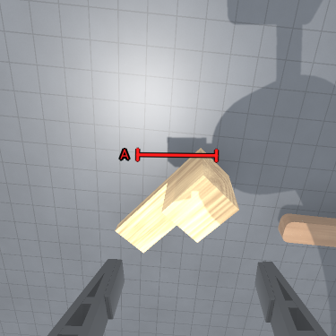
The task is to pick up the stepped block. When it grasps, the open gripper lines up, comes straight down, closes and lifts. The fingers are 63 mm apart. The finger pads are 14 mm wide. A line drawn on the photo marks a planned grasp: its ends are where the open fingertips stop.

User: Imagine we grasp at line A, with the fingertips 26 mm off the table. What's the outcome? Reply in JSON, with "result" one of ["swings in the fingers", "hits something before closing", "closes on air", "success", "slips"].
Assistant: {"result": "slips"}
